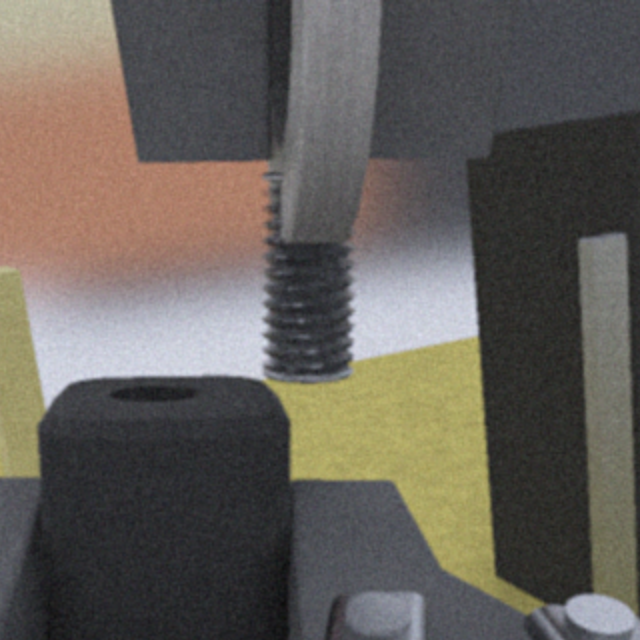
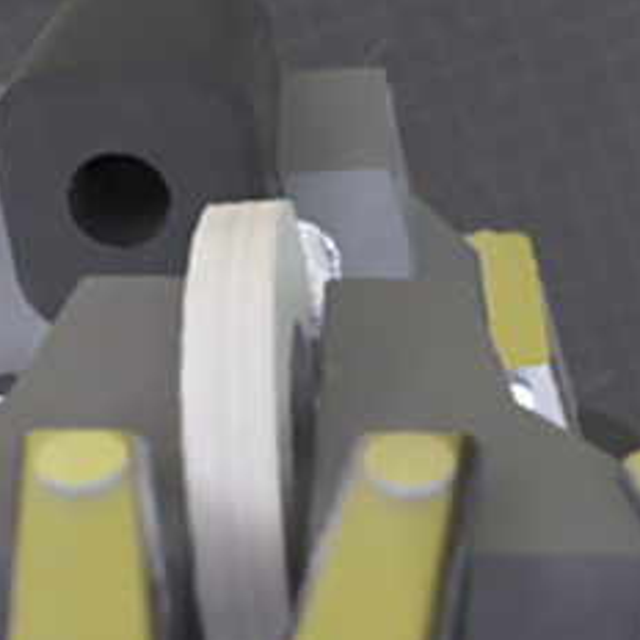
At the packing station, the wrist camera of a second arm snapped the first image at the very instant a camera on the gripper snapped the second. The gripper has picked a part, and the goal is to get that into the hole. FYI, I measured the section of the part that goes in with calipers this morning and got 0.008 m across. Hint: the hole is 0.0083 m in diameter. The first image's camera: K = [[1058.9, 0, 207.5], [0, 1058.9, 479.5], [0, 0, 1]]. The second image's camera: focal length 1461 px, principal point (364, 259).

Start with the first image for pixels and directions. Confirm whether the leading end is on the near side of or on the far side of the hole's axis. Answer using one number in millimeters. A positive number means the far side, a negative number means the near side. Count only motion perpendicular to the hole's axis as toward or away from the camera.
-4.8
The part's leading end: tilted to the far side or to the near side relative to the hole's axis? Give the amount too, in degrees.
2.3° to the far side
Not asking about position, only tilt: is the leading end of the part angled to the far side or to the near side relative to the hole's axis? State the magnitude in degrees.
2.3° to the far side
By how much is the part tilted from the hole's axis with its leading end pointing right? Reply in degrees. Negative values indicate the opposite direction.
0.4
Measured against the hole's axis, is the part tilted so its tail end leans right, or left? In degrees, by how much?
0.4° left
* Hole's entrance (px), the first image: (155, 393)
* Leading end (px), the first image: (307, 374)
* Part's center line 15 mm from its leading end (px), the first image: (309, 192)
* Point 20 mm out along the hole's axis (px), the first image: (149, 162)
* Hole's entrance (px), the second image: (119, 201)
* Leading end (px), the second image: (290, 261)
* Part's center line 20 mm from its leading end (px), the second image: (276, 402)
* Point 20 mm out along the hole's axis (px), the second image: (75, 320)
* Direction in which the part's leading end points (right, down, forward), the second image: [0.00, -0.47, 0.88]
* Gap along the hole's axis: 2.4 mm
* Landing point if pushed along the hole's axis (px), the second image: (291, 248)
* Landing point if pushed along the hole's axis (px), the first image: (307, 402)
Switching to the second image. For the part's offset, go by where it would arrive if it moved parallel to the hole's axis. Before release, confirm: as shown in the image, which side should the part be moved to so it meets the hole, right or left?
Left
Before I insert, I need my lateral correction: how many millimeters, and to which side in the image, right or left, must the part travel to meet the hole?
14.2 mm, left
